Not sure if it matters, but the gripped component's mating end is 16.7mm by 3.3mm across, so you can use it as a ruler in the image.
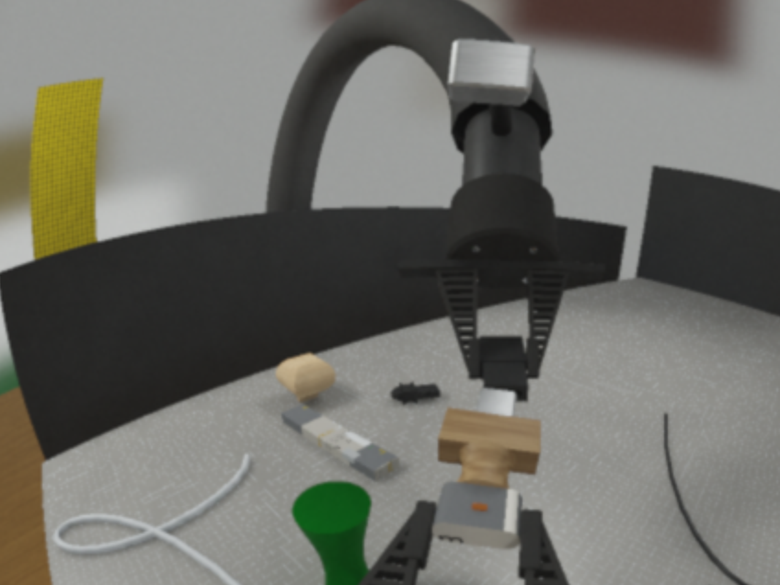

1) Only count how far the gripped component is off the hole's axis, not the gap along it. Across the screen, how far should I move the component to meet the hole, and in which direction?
3.8 mm to the right

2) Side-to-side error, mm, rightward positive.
-3.8 mm

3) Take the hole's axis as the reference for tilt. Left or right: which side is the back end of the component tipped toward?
Left

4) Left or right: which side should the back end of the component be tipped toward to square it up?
Right

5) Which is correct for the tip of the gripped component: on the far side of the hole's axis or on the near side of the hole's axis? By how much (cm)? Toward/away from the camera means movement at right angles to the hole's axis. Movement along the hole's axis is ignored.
1.48 cm to the near side

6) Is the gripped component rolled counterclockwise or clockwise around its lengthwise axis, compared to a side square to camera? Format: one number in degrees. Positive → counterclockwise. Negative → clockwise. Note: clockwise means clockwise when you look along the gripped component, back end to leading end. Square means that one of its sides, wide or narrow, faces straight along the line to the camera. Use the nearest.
2
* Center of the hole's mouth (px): (505, 393)
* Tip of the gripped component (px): (498, 392)
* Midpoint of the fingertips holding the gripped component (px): (479, 511)
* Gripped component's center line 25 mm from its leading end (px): (492, 427)
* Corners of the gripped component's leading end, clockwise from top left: (481, 387), (515, 392), (514, 398), (480, 393)
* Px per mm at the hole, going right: 1.9
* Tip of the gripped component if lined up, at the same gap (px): (508, 418)
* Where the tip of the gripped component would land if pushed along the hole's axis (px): (496, 369)
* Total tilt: 8°
